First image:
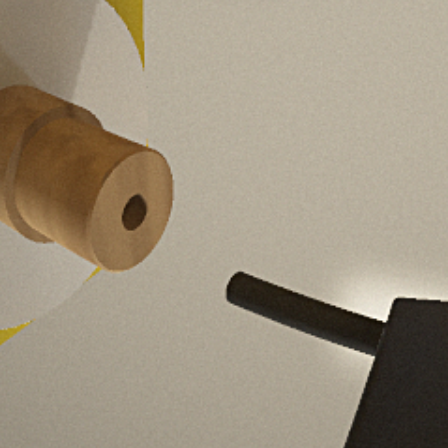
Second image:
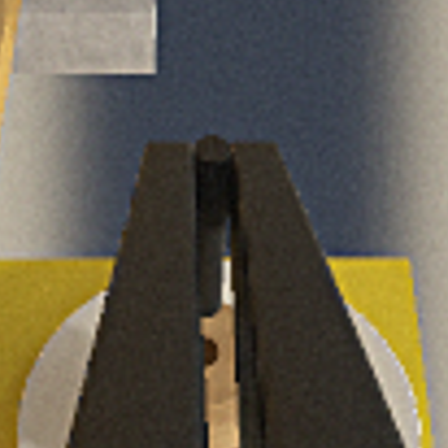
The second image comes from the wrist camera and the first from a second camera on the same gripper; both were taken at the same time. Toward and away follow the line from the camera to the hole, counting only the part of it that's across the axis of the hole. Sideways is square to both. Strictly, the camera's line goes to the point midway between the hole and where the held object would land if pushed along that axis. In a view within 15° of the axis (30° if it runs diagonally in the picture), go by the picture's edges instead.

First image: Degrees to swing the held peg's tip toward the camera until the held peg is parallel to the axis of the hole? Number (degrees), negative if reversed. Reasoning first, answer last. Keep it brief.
If it were straight, the held peg would be seen about 66° from end-on
It's seen about 66° from end-on
Its back end leans 66 - 66 = 0°
=> 0
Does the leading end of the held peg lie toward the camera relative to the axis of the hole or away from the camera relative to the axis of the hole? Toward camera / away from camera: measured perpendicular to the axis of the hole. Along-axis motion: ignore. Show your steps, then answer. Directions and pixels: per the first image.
The first image: tip at (233, 286), hole at (135, 212)
The second image: tip at (205, 305), hole at (199, 351)
Let g be the gap along the axis, d the offset away from the first image's camera, and s the offset downward in the first image
s ≈ 3.9 mm
In the first image it looks 14.6 mm out along the axis: 0.82 g + 0.58 d - 0.02 s = 14.6
In the second image it looks 0.5 mm across the axis (right is positive): 0.67 d + 0.74 s = 0.5
Solving: g = 20.4 mm, d = -3.6 mm
=> toward
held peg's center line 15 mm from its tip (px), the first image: (346, 328)
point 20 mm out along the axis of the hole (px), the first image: (251, 261)
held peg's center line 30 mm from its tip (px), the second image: (212, 163)
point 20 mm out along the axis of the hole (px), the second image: (202, 275)
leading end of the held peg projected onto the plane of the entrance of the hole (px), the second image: (201, 381)
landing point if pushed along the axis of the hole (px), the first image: (111, 230)
